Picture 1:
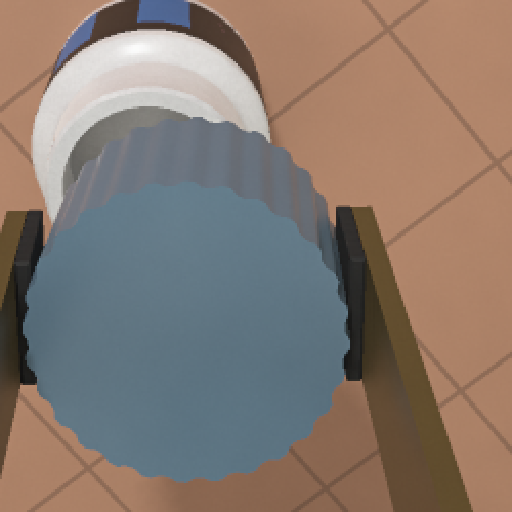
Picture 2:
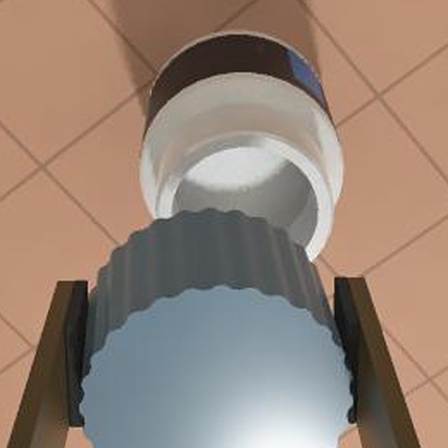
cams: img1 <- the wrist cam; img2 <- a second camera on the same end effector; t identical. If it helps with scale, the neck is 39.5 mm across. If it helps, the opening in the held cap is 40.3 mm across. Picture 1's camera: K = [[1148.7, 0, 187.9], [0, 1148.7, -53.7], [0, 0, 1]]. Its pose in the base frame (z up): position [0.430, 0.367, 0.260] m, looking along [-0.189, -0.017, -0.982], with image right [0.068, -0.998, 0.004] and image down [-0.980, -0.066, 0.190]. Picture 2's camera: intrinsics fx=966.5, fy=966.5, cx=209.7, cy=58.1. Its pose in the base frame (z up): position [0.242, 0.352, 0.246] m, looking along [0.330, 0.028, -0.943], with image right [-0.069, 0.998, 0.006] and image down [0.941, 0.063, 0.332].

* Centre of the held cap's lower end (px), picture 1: (194, 251)
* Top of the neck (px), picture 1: (148, 188)
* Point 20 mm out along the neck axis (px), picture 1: (144, 235)
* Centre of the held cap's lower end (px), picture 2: (207, 314)
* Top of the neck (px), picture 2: (244, 214)
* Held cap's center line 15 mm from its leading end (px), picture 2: (213, 363)
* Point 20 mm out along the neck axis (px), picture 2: (248, 262)
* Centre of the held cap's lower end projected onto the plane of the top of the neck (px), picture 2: (206, 227)
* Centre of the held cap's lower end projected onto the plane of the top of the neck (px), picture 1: (192, 172)

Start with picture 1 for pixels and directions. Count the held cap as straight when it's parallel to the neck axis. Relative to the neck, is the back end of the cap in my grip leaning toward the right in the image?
No

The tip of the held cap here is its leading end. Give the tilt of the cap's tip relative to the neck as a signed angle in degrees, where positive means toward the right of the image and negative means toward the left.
+4°

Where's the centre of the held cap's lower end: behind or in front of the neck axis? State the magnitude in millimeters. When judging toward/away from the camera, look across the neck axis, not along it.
3.5 mm in front

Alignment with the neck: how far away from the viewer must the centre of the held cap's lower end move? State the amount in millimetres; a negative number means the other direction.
3.5

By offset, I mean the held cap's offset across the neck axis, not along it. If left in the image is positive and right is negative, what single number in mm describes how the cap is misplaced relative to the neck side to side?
-8.3 mm

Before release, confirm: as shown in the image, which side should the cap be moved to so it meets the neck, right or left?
Left
